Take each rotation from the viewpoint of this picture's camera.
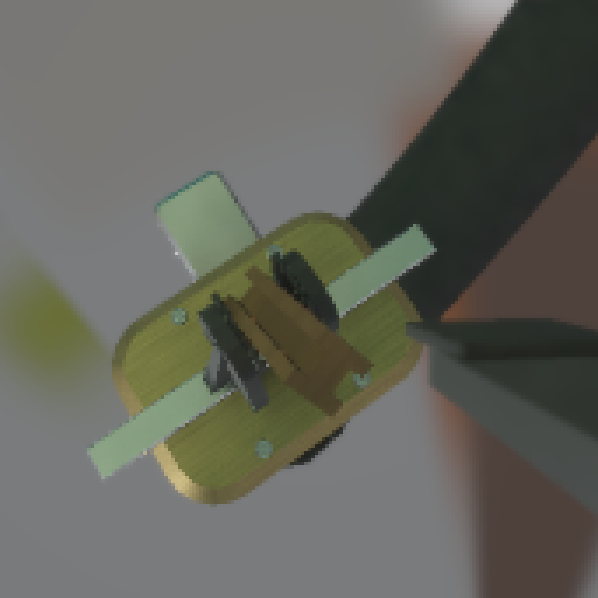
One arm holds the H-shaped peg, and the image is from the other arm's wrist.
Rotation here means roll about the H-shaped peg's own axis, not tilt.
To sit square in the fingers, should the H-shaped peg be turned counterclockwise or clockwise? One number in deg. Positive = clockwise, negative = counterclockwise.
19.1
